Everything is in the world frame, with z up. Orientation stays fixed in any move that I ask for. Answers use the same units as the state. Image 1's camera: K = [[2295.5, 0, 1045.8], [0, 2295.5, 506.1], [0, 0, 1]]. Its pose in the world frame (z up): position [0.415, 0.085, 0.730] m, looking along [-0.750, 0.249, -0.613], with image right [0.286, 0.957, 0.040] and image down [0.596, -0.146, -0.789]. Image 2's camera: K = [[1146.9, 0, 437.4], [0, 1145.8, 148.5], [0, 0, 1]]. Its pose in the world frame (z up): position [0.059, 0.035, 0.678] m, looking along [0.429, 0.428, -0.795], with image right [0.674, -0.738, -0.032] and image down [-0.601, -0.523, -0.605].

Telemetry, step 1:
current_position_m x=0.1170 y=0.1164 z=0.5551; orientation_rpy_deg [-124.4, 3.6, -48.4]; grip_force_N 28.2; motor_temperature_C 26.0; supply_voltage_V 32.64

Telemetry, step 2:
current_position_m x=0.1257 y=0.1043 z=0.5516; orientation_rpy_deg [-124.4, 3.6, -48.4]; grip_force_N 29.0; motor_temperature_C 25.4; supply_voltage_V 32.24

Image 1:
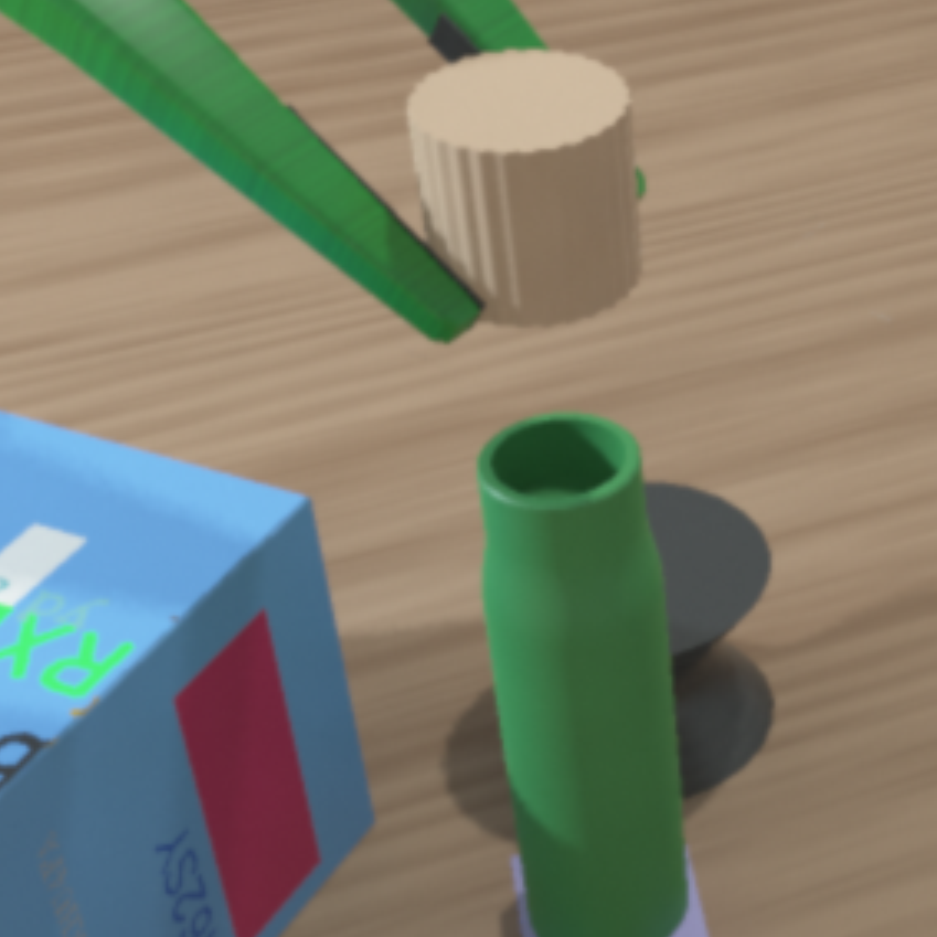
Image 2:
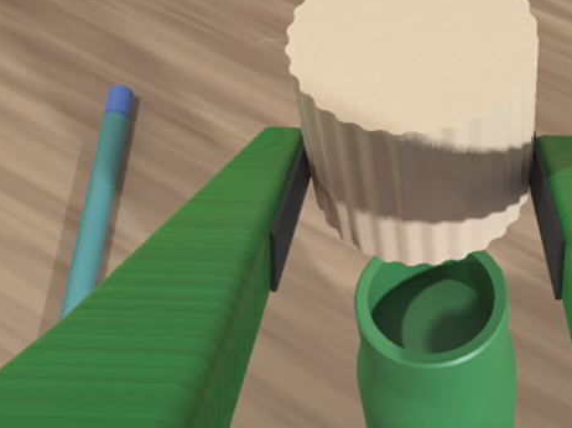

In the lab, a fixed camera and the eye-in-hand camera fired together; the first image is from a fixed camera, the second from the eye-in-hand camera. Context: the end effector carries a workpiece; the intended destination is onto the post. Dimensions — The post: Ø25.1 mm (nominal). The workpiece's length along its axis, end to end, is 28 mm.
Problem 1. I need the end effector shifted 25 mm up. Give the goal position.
x=0.1257 y=0.1043 z=0.5766
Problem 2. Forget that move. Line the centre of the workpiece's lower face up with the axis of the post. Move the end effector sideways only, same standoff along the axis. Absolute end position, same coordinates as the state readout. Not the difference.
x=0.1256 y=0.1042 z=0.5516
